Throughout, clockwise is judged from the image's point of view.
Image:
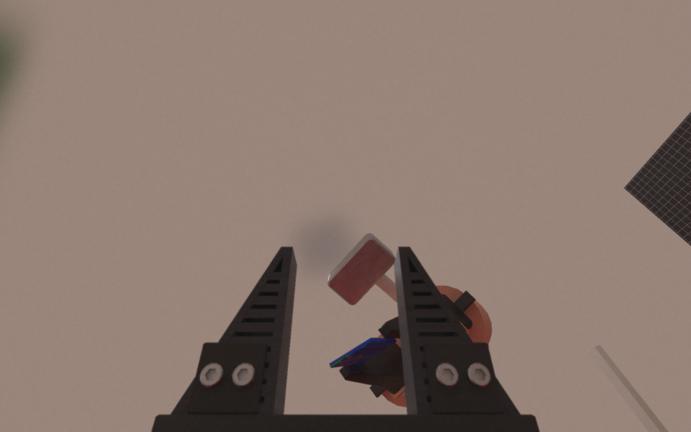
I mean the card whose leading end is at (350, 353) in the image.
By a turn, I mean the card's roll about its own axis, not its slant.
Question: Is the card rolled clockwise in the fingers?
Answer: Yes

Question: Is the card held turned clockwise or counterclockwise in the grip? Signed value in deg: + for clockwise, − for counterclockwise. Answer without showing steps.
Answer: 13.0
